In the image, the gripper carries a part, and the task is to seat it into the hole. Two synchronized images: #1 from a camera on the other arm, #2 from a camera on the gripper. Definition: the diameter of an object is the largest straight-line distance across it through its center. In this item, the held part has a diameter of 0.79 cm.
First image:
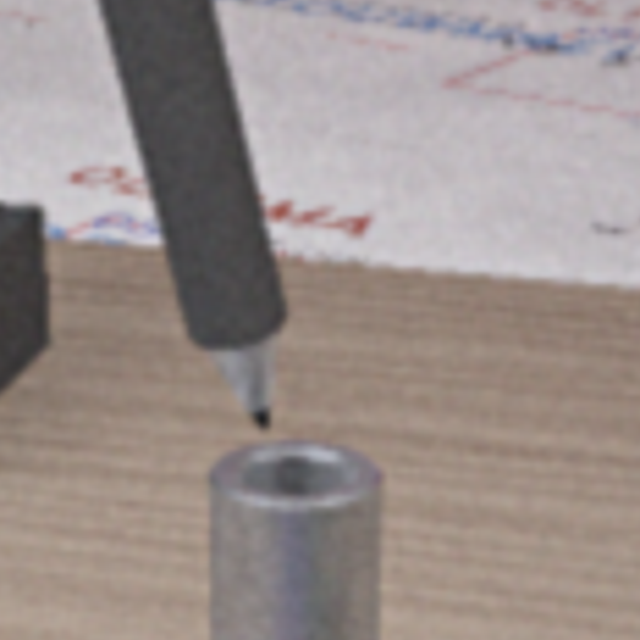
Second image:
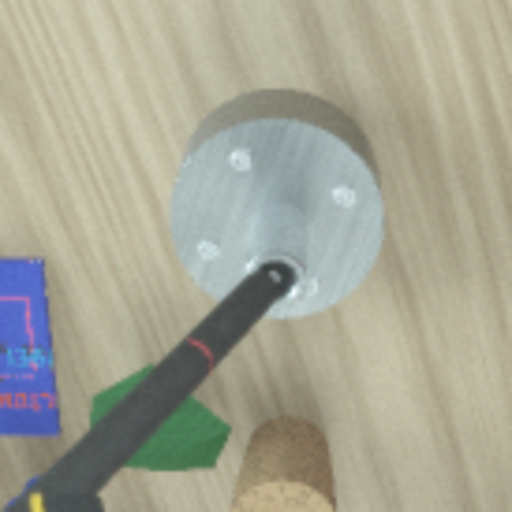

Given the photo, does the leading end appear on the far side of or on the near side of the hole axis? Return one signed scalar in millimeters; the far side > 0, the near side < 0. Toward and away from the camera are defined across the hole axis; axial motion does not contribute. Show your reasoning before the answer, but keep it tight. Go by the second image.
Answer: The second image: leading end at [277, 272], hole at [275, 280]
The first image: leading end at [264, 428], hole at [295, 470]
Let g be the gap along the axis, d the offset away from the second image's camera, and s the offset to the right in the second image
s ≈ 0.1 mm
In the second image it looks -1.7 mm out along the axis: 0.42 g + 0.91 d = -1.7
In the first image it looks 3.2 mm out along the axis: 0.93 g - 0.22 d + 0.29 s = 3.2
Solving: g = 2.7 mm, d = -3.1 mm
Answer: -3.1

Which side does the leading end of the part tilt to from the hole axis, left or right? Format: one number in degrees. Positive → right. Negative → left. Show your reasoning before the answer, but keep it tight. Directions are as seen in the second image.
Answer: Leading end at [277, 272]
50 mm back along its center line: [183, 369]
If it were straight, that would be at [266, 390]
The difference has a component of 84.8 px left
At about 5.71 px/mm, that's 84.8 / 5.71 = 14.9 mm
Its rear end leans asin(14.9 / 50) = 17° that way, so its leading end points right
Answer: 17

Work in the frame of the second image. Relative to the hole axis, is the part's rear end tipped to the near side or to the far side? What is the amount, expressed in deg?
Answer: near side, 2°

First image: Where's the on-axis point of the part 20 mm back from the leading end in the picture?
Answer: [206, 200]

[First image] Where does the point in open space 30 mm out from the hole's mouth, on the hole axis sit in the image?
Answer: [294, 78]

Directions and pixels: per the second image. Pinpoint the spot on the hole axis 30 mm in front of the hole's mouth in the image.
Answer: [270, 346]

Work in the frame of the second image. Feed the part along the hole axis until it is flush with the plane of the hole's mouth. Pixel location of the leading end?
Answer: [277, 267]

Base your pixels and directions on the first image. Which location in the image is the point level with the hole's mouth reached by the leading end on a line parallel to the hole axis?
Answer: [264, 460]

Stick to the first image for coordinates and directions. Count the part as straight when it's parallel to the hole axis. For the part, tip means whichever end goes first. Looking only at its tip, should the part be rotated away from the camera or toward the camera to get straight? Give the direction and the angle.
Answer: Toward the camera, 13°
